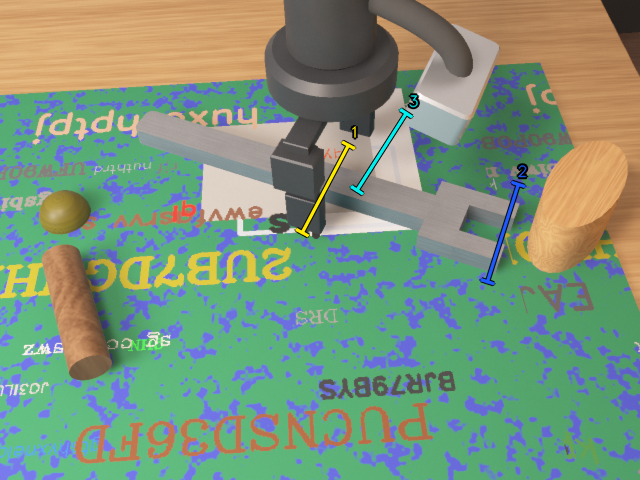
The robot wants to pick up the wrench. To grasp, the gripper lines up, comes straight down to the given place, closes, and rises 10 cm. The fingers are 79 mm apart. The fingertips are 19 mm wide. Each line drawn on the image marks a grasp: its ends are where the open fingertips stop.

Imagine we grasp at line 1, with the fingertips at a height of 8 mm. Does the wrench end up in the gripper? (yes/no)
yes
